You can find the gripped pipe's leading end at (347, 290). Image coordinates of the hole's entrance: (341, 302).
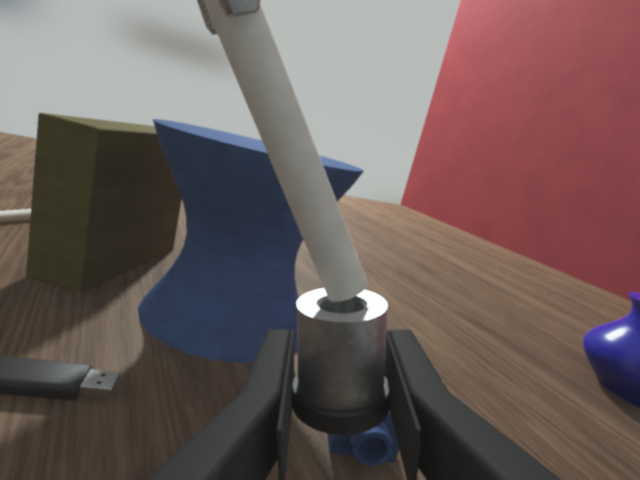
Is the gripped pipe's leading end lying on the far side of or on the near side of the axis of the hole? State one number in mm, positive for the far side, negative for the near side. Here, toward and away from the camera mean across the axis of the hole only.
2.8

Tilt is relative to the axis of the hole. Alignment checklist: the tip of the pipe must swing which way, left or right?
left

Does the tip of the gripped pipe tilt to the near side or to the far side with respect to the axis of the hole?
Far side

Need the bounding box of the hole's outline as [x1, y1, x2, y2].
[319, 294, 364, 311]

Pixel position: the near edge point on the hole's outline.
(341, 311)

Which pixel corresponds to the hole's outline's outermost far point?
(342, 294)

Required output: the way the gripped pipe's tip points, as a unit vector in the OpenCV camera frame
[0.36, 0.89, 0.26]

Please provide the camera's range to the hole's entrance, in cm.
8.9 cm

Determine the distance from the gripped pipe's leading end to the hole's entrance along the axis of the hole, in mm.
1.9 mm

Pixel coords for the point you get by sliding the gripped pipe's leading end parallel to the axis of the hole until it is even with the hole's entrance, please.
(347, 298)
